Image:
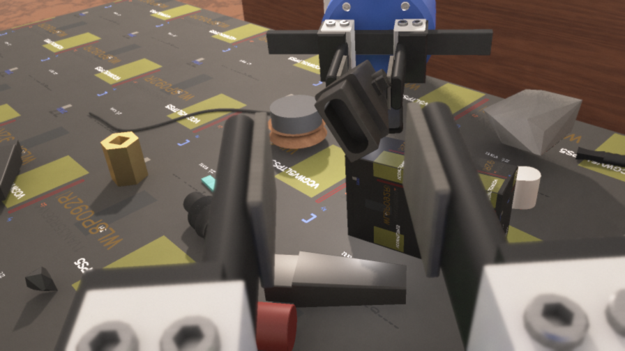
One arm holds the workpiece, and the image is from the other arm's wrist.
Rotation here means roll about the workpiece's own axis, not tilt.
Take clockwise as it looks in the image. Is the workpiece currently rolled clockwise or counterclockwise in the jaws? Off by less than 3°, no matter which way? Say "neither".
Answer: counterclockwise
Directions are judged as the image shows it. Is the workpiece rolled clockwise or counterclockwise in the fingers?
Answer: counterclockwise
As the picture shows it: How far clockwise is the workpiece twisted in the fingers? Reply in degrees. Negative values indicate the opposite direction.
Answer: -32
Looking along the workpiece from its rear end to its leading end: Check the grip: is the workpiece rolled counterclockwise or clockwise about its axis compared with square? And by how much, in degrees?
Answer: clockwise, 32°
